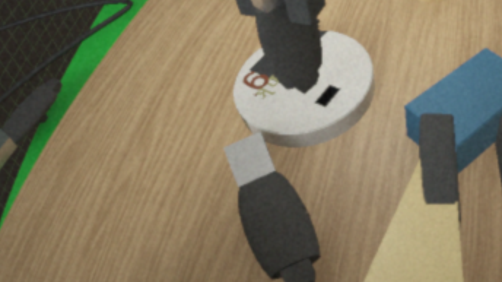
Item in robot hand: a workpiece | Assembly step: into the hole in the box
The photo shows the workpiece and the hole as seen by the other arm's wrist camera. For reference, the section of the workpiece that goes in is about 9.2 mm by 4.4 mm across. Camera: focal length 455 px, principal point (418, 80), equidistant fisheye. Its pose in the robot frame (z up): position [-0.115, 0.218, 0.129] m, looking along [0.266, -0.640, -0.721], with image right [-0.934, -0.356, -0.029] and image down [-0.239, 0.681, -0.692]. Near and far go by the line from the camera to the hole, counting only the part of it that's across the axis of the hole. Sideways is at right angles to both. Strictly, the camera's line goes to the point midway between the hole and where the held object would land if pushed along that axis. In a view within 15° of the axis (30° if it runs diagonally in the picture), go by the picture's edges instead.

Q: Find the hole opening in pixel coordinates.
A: (327, 95)
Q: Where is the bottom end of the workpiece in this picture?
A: (308, 87)
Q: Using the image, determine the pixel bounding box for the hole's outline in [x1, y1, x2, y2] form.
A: [315, 85, 339, 106]
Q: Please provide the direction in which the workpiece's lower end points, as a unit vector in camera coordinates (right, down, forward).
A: [0.06, 0.67, 0.74]
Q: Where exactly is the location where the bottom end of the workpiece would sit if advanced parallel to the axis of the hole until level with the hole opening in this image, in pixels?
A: (314, 109)
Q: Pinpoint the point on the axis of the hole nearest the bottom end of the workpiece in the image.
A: (321, 73)
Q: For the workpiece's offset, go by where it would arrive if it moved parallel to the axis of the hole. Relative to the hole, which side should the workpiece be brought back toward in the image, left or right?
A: Right
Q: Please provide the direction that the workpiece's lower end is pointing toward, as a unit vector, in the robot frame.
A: [-0.02, -0.04, -1.00]
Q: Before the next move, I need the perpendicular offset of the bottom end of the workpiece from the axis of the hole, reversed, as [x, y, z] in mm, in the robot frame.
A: [-1.3, -7.3, 0.0]
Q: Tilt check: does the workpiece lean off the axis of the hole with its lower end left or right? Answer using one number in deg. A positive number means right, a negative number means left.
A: +2
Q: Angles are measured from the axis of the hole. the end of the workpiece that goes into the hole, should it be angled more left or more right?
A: left
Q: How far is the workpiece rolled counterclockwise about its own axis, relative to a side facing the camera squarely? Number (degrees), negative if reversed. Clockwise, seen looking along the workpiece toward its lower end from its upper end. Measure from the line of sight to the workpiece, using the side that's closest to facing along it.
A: +27
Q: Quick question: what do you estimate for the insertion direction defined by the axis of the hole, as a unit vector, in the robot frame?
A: [0.00, 0.00, -1.00]
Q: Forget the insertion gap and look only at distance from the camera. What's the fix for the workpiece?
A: Move it away from the camera.
